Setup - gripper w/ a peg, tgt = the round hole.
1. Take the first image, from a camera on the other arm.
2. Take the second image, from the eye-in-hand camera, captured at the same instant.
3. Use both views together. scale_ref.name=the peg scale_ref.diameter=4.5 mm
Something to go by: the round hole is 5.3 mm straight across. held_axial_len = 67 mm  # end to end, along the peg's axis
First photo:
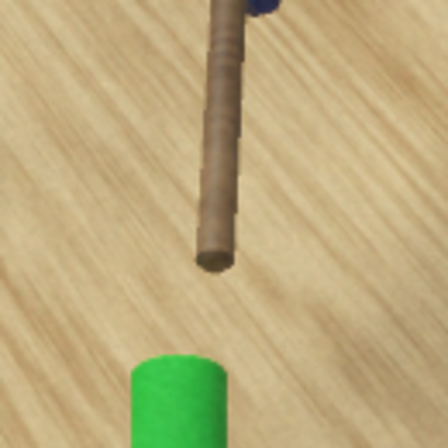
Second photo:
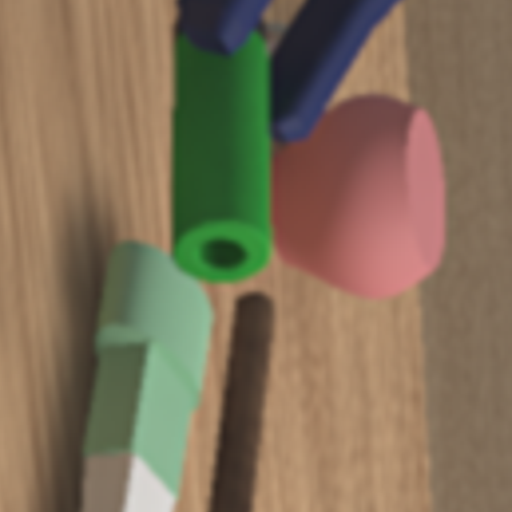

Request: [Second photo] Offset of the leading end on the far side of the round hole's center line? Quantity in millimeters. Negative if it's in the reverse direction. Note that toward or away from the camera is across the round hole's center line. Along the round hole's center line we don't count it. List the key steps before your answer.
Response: The second photo: leading end at (256, 299), round hole at (221, 255)
The first photo: leading end at (214, 266), round hole at (179, 372)
Let g be the gap along the axis, d the offset away from the second photo's camera, and s the offset to the right in the second photo
s ≈ 3.7 mm
In the second photo it looks 4.4 mm out along the axis: 0.8 g + 0.6 d - 0.01 s = 4.4
In the first photo it looks 4.1 mm across the axis (right is positive): -0.9 d - 0.43 s = 4.1
Solving: g = 10.3 mm, d = -6.3 mm
Answer: -6.3
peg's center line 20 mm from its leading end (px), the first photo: (222, 123)
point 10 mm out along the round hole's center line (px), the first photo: (178, 293)
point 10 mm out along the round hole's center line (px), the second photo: (221, 331)
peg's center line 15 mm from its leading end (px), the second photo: (241, 423)
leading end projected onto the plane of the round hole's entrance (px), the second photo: (254, 217)
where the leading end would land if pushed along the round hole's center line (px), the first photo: (215, 350)
